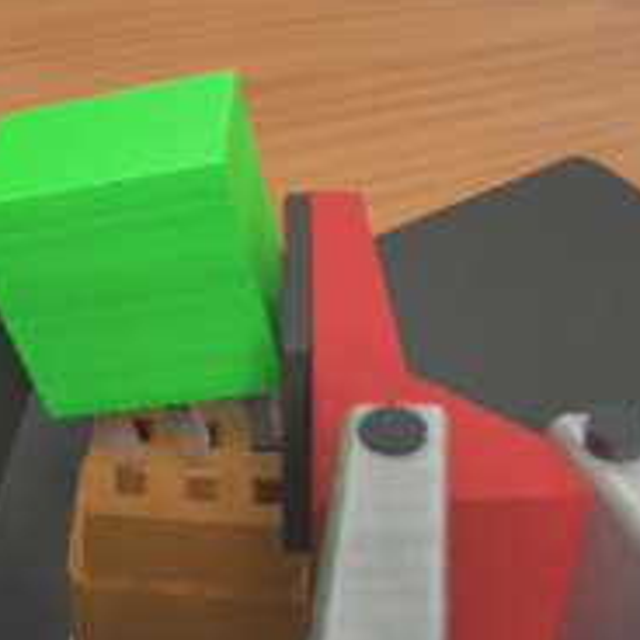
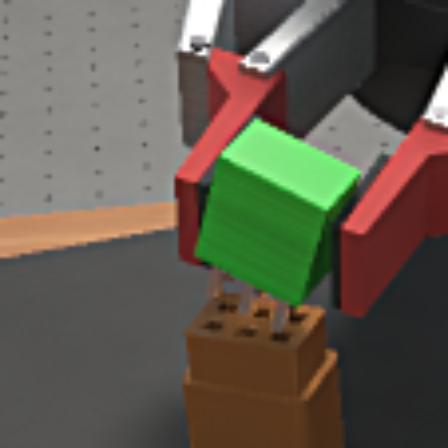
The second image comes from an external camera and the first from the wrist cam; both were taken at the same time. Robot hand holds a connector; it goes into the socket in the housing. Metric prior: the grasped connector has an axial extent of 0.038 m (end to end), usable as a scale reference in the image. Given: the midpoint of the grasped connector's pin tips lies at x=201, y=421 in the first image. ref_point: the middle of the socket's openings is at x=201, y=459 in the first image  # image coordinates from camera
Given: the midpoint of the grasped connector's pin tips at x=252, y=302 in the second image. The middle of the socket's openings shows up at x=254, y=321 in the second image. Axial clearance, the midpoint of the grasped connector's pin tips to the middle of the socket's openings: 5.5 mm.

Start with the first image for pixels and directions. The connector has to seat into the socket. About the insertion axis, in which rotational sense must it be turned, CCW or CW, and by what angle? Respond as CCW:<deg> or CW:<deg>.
CCW:2.9

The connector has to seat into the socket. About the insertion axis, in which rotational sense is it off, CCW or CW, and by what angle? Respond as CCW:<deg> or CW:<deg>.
CW:2.9

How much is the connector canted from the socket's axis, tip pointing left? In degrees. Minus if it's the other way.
-19.2

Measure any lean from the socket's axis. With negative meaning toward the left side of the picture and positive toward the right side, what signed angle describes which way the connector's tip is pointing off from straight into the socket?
+19.2°

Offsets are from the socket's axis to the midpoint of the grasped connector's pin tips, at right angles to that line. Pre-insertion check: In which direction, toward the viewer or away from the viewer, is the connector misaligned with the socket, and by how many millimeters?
Away from the viewer, 0.9 mm

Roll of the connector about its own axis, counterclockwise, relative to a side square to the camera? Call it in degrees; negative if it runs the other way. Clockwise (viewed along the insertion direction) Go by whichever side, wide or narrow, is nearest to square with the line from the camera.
-19.3
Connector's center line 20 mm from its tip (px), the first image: x=151, y=286
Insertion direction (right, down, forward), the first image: [-0.13, 0.77, 0.63]
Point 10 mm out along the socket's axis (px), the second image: x=250, y=282
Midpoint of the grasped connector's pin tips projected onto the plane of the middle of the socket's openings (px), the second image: x=255, y=323
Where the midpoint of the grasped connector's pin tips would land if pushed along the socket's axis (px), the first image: x=198, y=453
